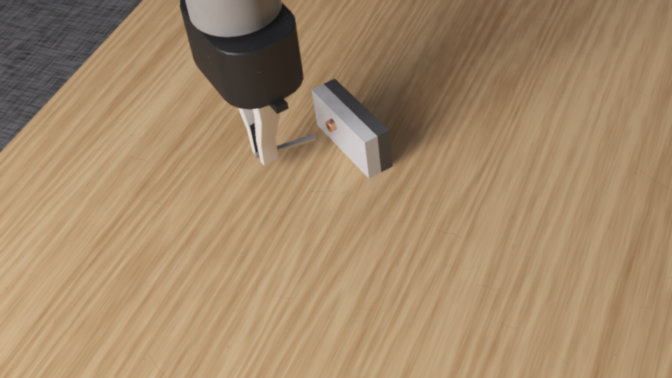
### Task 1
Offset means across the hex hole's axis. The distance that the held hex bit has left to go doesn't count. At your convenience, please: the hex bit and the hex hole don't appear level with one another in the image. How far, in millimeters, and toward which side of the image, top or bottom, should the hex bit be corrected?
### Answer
Toward the top, 2.4 mm
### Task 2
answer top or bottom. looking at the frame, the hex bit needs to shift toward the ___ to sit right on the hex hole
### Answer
top
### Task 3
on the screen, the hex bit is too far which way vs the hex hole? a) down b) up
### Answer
a
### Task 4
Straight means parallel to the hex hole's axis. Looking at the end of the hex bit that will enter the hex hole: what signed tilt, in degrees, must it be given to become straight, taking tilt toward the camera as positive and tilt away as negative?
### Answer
-10.0°
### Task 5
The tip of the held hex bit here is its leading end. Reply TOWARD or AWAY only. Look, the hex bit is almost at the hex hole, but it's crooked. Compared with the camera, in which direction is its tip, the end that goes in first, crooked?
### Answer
TOWARD
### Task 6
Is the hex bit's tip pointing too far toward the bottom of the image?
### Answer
Yes
